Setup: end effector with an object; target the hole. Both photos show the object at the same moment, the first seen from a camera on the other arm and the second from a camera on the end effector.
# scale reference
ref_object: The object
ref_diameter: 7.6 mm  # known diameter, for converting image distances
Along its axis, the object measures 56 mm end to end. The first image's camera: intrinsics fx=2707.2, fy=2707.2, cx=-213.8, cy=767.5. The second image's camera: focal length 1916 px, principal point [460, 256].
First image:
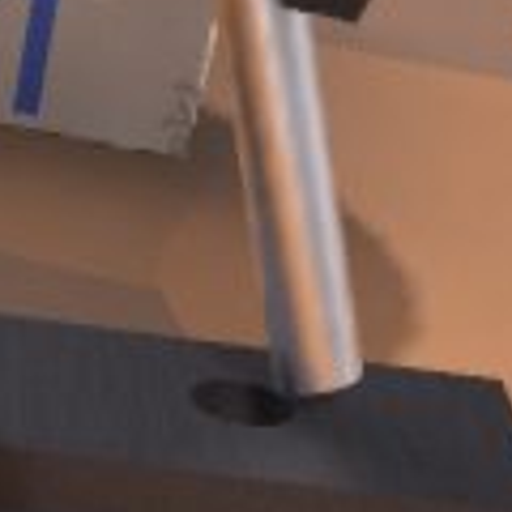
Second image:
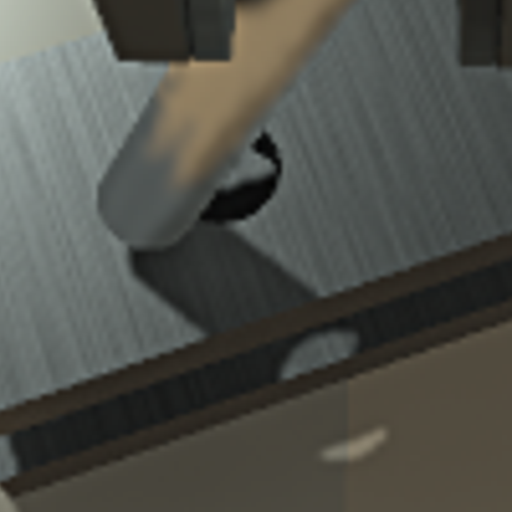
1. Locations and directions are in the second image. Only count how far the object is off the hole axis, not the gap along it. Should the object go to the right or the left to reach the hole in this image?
The right
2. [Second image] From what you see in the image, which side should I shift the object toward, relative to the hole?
The right
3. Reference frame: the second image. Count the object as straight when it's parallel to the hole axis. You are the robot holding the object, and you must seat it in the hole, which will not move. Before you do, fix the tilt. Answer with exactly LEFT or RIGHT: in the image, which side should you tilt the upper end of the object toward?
LEFT
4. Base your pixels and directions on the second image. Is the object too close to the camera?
Yes.
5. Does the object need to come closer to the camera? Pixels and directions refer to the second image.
No.
